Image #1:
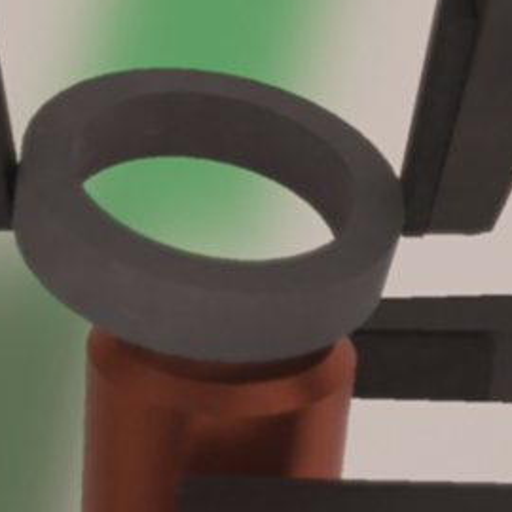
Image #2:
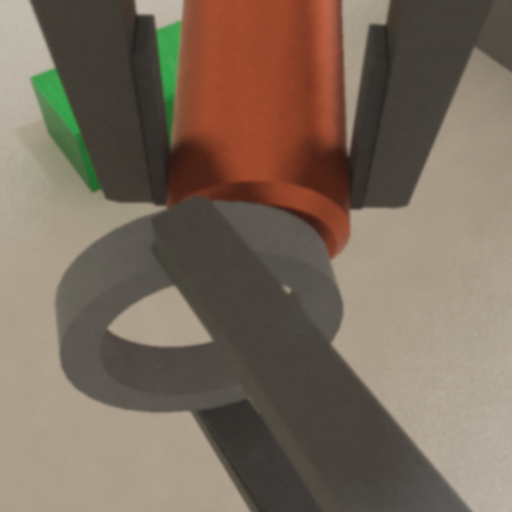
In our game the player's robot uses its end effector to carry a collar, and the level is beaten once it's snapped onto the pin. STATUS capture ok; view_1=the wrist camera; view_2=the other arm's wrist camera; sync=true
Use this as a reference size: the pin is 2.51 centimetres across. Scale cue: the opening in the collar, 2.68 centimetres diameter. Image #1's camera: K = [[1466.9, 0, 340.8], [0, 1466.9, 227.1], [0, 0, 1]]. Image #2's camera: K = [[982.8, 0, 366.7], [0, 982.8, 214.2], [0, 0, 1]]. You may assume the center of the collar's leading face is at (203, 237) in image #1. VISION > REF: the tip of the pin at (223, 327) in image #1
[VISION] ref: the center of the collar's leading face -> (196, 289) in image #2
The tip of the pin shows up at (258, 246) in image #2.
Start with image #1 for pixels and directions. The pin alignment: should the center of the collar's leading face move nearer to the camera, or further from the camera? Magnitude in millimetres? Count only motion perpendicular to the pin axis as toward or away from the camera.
8 mm nearer
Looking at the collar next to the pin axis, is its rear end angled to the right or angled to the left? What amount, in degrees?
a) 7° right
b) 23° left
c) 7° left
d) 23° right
a
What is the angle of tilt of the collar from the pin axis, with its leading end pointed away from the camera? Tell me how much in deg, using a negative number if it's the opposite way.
12
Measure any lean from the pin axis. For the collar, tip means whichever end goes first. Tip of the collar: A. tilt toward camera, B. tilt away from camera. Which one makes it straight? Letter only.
A
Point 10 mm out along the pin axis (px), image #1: (231, 229)
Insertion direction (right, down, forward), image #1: [-0.10, 0.91, 0.39]
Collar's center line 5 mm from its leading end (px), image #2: (203, 320)
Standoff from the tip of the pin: 6 mm
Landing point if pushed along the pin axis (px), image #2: (198, 253)
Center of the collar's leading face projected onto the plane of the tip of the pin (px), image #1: (200, 288)
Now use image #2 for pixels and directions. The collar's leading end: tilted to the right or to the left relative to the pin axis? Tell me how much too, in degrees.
12° left
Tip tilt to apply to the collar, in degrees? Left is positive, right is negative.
-12°
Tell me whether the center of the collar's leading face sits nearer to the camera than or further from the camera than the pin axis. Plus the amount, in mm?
3 mm further
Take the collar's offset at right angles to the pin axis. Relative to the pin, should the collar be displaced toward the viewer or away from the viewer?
Toward the viewer
